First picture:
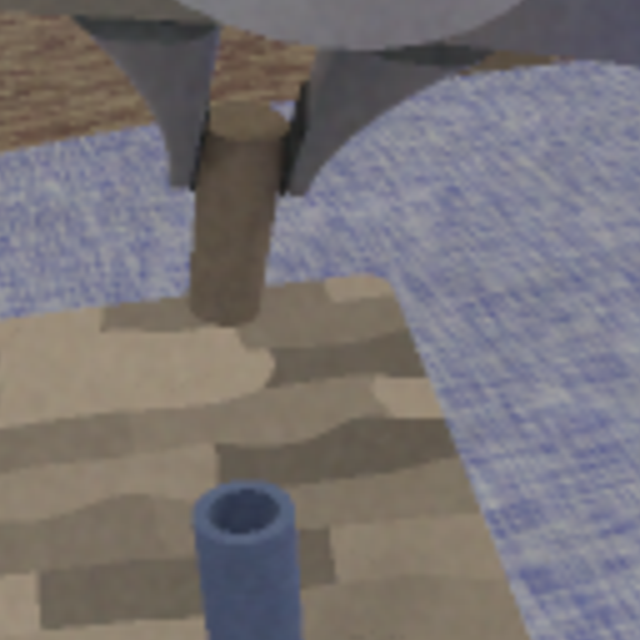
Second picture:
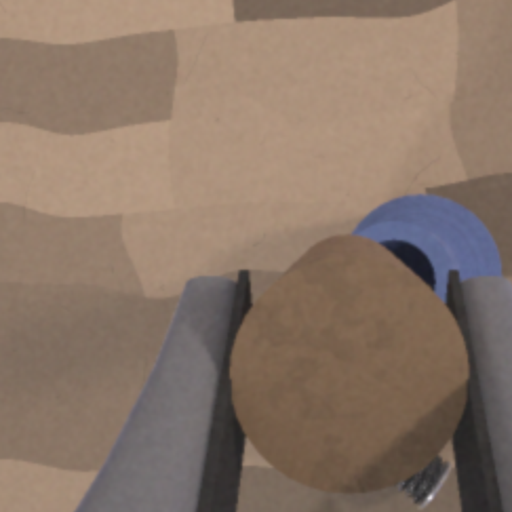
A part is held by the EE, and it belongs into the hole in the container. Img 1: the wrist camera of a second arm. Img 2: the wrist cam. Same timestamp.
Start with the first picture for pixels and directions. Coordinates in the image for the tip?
x=223, y=306
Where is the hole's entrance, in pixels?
x=243, y=511
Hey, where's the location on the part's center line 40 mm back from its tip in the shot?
x=245, y=125
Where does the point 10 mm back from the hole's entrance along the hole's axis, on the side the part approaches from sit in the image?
x=239, y=474
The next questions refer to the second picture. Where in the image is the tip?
x=347, y=293
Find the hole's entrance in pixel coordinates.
x=393, y=281
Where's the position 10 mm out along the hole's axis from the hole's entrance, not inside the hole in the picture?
x=387, y=282
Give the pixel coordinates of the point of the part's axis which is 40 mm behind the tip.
x=349, y=372
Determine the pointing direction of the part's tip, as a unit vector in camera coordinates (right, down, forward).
[-0.01, -0.05, 1.00]
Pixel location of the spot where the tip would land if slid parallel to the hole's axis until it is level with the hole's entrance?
x=393, y=281
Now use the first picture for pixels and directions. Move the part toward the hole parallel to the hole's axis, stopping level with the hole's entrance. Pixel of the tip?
x=243, y=511
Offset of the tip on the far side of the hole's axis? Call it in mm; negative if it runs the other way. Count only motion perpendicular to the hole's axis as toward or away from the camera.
-0.1
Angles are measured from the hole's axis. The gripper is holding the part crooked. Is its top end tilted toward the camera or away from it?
toward
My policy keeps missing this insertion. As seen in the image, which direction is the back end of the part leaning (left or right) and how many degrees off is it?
Right, 10 degrees
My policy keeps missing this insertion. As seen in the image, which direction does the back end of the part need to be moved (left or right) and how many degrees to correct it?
Left, 10 degrees
